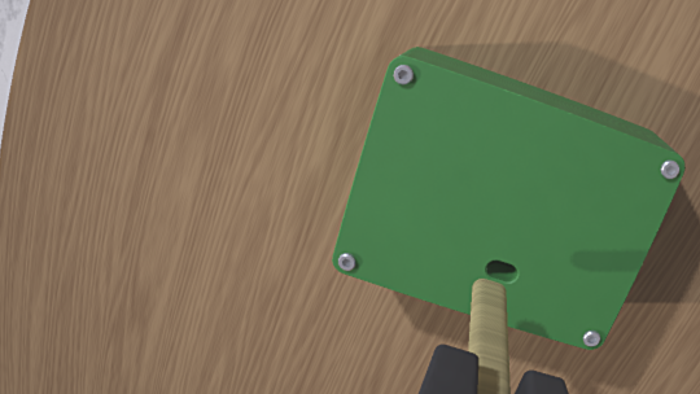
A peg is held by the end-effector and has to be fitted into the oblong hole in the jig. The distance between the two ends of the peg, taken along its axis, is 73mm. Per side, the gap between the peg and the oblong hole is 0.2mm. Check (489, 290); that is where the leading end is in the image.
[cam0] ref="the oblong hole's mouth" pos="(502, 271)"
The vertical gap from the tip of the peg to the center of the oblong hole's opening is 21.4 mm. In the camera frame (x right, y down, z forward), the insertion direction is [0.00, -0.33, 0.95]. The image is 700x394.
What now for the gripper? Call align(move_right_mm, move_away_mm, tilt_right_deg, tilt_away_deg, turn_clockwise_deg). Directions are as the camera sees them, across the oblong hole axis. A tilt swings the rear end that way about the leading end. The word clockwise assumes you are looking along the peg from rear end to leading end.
align(4.1, 4.2, 0, 0, 0)

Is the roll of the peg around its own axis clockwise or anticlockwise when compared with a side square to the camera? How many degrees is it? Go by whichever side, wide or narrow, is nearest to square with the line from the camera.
19° clockwise
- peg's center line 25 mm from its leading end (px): (488, 333)
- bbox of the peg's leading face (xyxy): [472, 278, 506, 301]
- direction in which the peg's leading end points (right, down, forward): [0.00, -0.33, 0.95]
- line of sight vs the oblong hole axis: 25°
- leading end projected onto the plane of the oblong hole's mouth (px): (489, 260)
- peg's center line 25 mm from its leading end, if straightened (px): (488, 333)
